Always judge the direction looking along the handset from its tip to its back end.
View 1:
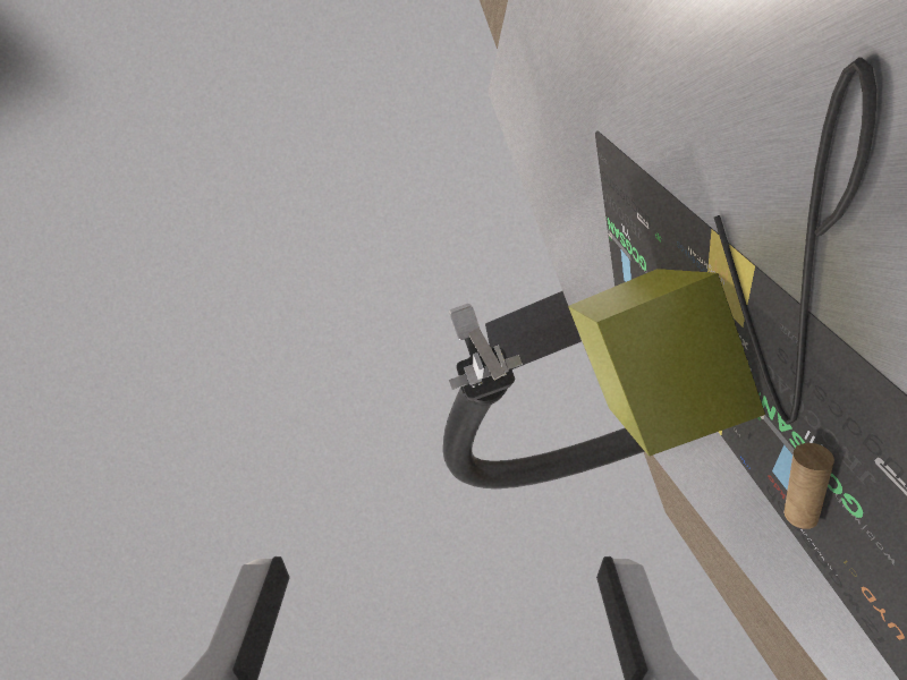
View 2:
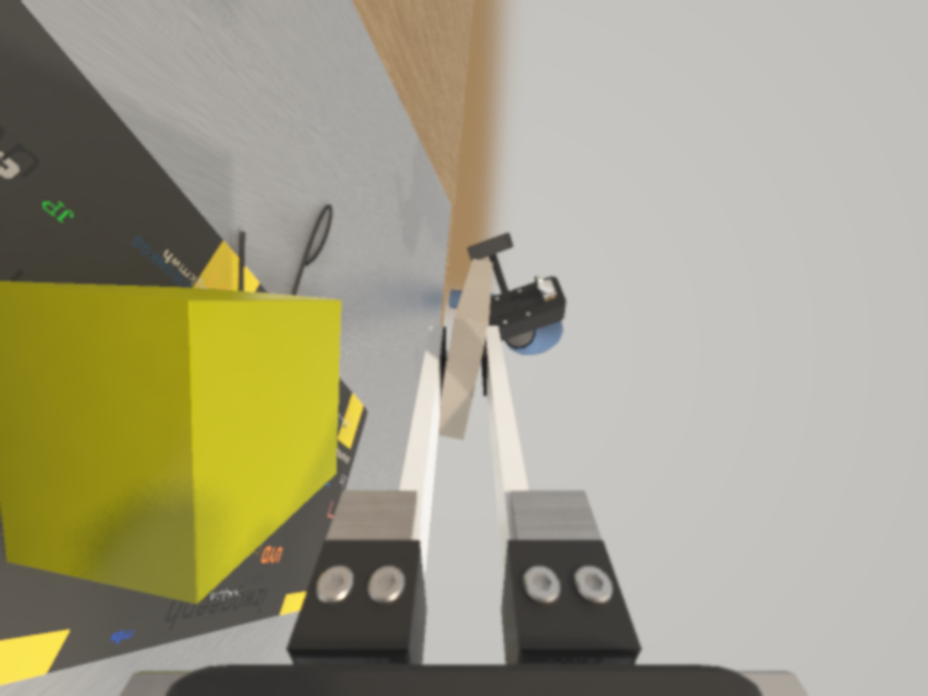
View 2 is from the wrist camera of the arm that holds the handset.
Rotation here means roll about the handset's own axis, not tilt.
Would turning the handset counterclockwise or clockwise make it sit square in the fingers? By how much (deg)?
10° clockwise
